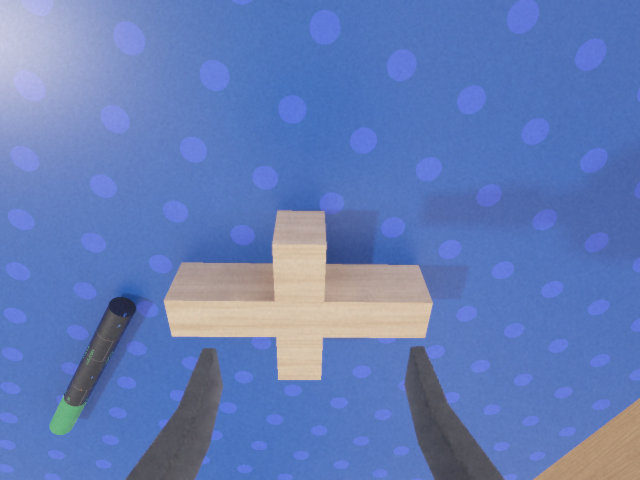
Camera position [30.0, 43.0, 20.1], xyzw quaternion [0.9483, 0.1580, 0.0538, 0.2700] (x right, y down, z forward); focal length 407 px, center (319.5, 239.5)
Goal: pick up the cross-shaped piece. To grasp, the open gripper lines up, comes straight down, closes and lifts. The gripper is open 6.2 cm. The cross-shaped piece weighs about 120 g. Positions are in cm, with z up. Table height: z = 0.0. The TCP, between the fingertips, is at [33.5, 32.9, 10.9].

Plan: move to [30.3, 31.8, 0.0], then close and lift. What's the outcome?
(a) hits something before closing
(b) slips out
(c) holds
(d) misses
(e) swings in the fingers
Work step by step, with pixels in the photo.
Open fingertips: [196, 212] and [308, 212]
Their height above the table: 0.0 cm
Way in: a finger hits the cross-shaped piece at [308, 261].
Answer: a

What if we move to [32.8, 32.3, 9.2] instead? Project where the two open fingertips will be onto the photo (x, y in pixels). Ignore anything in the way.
[207, 339] and [375, 338]

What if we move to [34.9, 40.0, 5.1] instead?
[328, 128] and [494, 128]

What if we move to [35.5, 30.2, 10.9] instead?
[258, 426] and [425, 424]

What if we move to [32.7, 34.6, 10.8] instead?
[206, 324] and [407, 322]

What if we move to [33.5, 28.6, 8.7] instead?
[209, 392] and [353, 390]

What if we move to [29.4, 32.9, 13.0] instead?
[52, 400] and [285, 397]

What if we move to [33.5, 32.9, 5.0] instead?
[244, 265] and [381, 264]

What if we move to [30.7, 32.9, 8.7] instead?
[155, 305] and [326, 304]
